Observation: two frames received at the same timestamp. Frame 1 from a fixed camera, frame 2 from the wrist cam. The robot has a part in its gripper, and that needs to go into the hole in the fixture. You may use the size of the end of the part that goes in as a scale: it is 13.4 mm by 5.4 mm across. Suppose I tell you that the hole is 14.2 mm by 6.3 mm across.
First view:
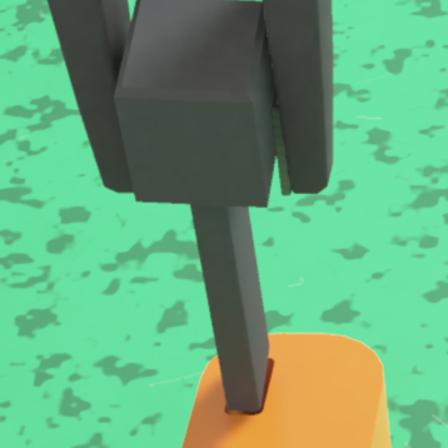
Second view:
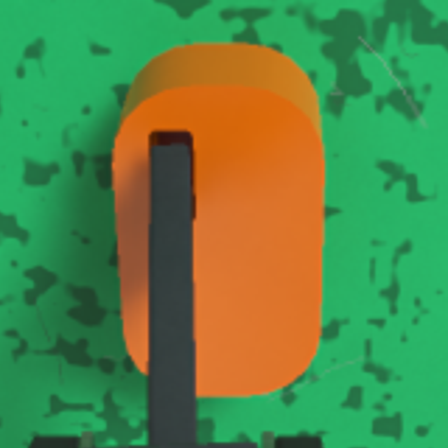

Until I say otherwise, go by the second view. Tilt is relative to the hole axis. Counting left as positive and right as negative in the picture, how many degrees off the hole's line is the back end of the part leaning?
-6°
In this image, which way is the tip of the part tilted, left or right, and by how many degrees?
Left, 6 degrees
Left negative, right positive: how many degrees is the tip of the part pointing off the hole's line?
-6°
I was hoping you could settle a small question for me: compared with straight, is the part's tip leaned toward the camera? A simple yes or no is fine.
Yes
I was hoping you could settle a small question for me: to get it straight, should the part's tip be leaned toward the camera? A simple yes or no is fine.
No
